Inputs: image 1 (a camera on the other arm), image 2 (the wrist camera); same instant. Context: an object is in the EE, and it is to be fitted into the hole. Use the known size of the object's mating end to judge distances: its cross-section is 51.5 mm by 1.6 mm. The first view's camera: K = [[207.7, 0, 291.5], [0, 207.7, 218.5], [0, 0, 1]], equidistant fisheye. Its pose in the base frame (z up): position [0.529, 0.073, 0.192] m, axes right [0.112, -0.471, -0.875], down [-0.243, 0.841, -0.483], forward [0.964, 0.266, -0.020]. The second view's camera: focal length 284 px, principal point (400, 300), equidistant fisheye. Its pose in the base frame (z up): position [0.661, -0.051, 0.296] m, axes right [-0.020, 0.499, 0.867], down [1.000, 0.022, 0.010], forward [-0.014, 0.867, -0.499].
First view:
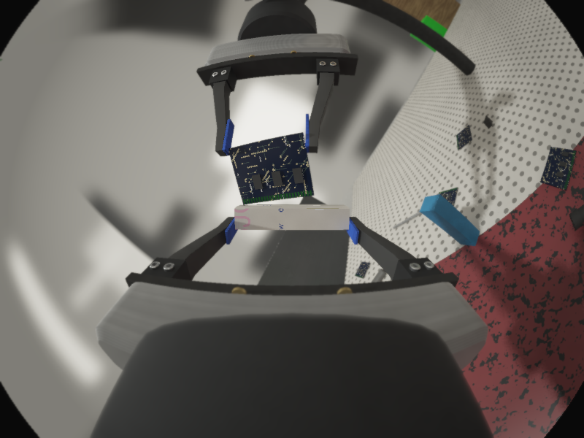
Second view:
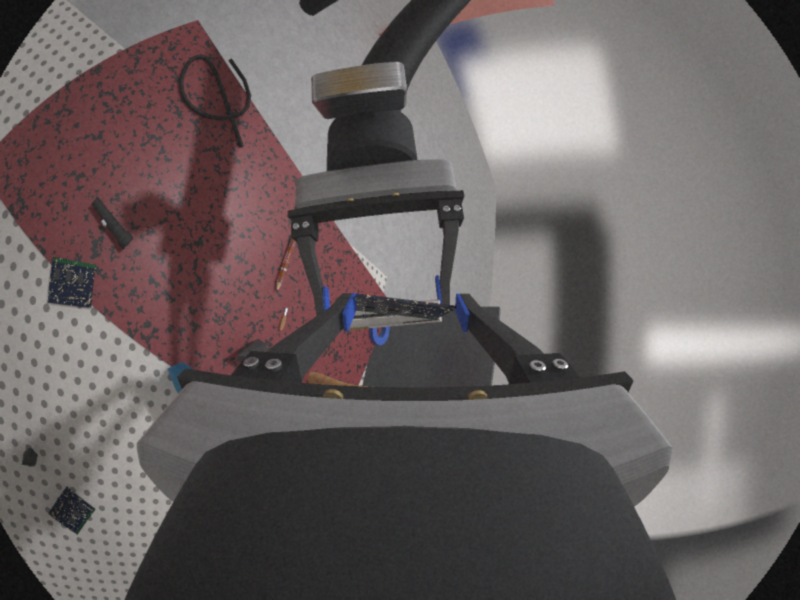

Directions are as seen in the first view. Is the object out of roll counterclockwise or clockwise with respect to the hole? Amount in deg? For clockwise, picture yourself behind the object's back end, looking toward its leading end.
12° clockwise
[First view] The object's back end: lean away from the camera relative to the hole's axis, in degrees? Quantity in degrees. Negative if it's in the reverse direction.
-14
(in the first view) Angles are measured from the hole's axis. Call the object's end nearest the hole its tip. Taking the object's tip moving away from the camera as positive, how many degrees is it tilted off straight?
14°
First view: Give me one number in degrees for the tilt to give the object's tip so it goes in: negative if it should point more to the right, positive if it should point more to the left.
+12°
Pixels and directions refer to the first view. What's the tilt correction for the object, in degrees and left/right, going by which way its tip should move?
12° left
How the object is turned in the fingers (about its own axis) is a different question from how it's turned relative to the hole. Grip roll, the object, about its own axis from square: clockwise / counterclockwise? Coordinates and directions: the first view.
Clockwise
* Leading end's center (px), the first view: (277, 199)
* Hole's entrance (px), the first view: (281, 205)
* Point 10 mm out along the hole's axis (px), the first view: (281, 190)
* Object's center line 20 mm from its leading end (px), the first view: (270, 171)
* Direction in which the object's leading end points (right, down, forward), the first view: [0.19, 0.89, 0.40]
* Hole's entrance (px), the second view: (391, 314)
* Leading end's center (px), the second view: (396, 314)
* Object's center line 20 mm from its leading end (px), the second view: (401, 308)
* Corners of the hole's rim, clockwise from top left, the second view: (352, 316), (431, 308), (432, 312), (352, 319)
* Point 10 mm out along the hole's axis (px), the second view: (391, 316)
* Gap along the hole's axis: 3.8 mm
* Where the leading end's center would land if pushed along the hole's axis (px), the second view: (396, 313)
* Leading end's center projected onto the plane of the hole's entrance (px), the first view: (277, 205)
